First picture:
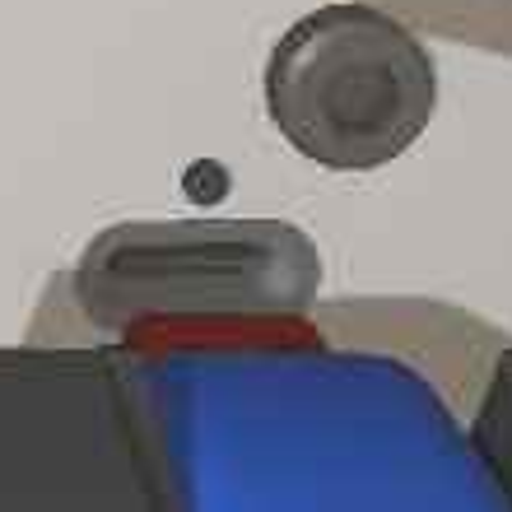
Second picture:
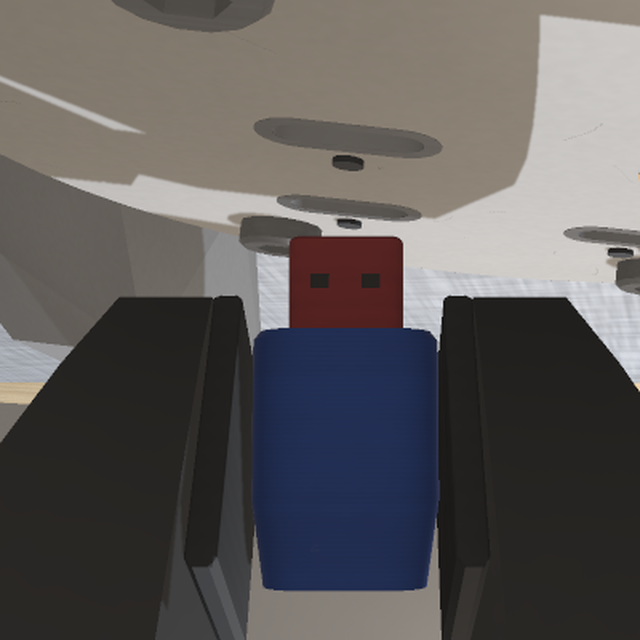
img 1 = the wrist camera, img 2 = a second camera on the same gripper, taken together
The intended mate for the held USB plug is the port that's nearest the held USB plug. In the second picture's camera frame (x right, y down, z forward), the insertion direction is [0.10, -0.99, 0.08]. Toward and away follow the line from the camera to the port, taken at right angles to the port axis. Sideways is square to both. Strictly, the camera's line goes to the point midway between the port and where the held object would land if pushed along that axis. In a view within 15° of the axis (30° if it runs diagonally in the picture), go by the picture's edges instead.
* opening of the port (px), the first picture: (197, 276)
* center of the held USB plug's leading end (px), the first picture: (218, 337)
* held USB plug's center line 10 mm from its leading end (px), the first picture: (293, 472)
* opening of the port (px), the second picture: (349, 208)
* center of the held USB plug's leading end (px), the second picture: (346, 238)
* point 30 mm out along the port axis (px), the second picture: (305, 614)
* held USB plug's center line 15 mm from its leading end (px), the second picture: (345, 444)
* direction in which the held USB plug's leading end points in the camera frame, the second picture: [0.00, -1.00, 0.10]
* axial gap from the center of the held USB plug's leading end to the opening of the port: 2.6 mm
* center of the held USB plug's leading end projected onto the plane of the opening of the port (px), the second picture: (349, 203)
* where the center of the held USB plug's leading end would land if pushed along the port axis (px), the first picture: (194, 306)
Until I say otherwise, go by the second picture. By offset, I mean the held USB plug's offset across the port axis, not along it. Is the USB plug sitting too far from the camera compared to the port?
No
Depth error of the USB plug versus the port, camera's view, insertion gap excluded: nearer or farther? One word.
nearer
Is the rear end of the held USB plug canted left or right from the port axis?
right
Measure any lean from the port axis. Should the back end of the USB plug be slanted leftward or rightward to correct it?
It should be slanted leftward.
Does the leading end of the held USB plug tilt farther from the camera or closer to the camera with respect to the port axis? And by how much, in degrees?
1.3 degrees farther
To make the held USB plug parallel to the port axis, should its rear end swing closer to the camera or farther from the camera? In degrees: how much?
1.3 degrees farther
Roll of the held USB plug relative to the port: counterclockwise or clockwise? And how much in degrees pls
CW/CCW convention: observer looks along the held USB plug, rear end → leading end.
1.3 degrees counterclockwise
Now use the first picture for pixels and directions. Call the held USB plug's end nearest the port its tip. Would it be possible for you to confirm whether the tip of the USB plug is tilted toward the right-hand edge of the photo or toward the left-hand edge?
It is tilted toward the right-hand edge.
